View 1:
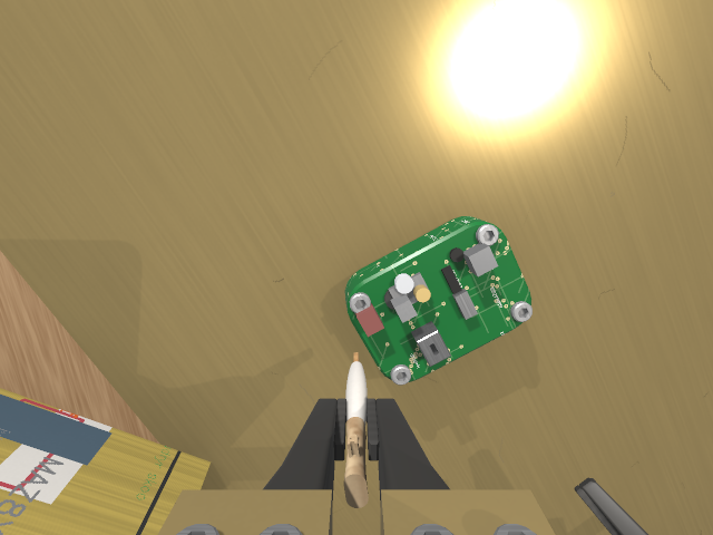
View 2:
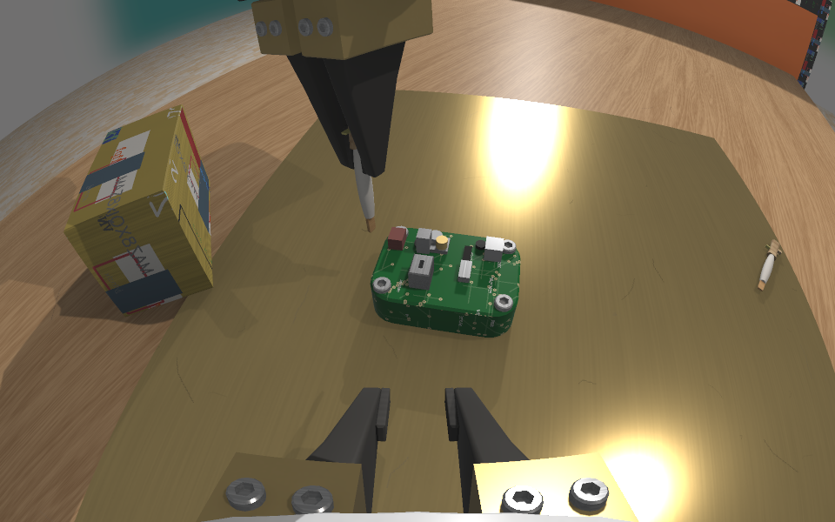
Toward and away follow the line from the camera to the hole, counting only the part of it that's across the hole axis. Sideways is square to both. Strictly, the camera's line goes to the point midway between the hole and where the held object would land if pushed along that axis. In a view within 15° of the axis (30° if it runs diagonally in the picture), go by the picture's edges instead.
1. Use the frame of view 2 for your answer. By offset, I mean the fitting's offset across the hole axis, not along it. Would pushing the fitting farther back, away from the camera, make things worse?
Yes
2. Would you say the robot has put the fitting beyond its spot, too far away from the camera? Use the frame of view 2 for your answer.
Yes
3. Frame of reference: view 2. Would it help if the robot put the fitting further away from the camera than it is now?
No
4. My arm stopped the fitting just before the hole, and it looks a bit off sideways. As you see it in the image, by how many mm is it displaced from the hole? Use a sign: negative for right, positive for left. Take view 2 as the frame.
+16.9 mm
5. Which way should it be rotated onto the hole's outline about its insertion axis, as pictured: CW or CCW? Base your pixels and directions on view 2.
CCW
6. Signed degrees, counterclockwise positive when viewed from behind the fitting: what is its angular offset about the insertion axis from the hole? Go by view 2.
-21
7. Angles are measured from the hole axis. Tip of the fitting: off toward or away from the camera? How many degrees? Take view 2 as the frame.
Toward, 5°
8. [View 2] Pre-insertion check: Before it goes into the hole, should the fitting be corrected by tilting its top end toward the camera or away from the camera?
Its top end should be tilted 5° toward the camera.
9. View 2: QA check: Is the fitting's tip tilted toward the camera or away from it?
The tip is tilted 5° toward the camera.
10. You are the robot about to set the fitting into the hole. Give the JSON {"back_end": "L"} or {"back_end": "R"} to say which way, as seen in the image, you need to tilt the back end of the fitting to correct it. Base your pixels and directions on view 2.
{"back_end": "R"}
